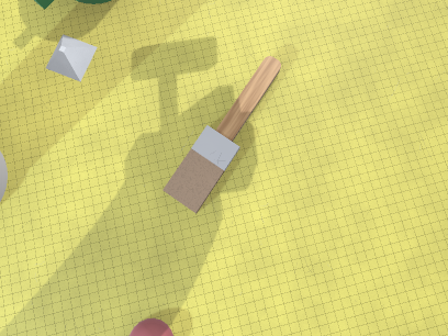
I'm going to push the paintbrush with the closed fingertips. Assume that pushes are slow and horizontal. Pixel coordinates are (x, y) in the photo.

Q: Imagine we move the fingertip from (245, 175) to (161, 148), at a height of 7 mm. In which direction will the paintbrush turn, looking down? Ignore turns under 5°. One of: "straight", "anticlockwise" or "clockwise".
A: clockwise
